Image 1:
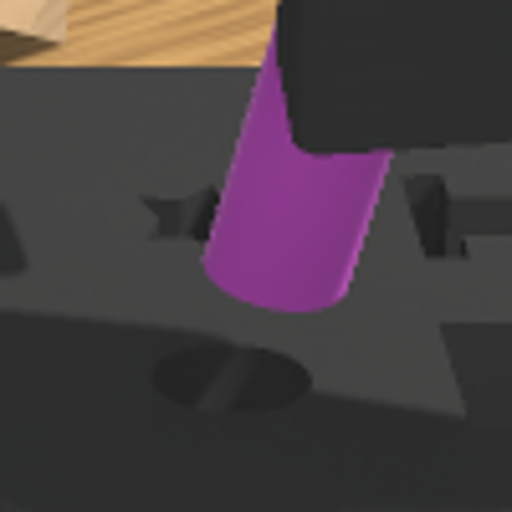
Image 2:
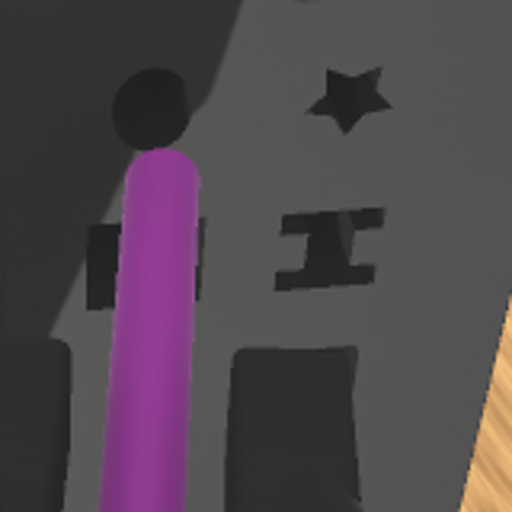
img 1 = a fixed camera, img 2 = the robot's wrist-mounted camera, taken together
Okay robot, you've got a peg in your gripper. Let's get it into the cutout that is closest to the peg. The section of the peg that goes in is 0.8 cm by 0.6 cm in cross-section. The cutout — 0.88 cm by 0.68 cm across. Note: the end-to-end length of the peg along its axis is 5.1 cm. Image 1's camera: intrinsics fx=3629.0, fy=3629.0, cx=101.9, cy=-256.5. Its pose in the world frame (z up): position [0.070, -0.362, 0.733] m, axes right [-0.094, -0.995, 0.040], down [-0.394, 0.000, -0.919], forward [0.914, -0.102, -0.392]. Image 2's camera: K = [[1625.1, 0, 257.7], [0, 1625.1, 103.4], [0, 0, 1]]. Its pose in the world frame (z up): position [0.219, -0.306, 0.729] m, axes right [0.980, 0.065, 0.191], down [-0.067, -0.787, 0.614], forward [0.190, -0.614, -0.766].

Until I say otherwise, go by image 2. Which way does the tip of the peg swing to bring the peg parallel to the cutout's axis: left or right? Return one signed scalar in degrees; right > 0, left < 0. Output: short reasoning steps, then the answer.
Tip at (162, 181)
20 mm back along its center line: (149, 393)
If it were straight, that would be at (203, 364)
The difference has a component of 59.8 px left
At about 14.06 px/mm, that's 59.8 / 14.06 = 4.3 mm
Its back end leans asin(4.3 / 20) = 12° that way, so its tip points right
Answer: -12
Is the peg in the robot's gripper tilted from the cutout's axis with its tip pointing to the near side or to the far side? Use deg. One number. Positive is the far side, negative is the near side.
-7
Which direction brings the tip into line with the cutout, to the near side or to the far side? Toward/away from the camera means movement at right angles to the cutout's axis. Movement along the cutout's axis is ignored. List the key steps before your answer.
Image 2: tip at (162, 181), cutout at (152, 110)
Image 1: tip at (275, 272), cutout at (231, 378)
Let g be the gap along the axis, d the offset away from image 2's camera, and s the offset to the right in image 2
s ≈ -0.5 mm
In image 2 it looks 5.7 mm out along the axis: 0.63 g + 0.77 d = 5.7
In image 1 it looks 2.0 mm across the axis (right is positive): 0.94 d - 0.35 s = 2.0
Solving: g = 6.7 mm, d = 1.9 mm
Answer: near side
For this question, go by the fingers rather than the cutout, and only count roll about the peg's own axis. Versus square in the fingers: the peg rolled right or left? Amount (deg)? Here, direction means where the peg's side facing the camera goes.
right, 3°
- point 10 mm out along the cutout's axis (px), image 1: (241, 218)
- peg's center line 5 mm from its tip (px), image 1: (297, 202)
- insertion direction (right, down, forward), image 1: [-0.04, 0.92, 0.39]
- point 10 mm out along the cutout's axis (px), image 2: (170, 189)
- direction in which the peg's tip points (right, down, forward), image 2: [0.01, -0.73, 0.68]
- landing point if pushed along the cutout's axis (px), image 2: (150, 129)
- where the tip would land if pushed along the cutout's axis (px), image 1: (268, 378)
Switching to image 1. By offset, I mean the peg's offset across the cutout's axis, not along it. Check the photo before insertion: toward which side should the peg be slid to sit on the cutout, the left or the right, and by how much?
The left, 2.0 mm
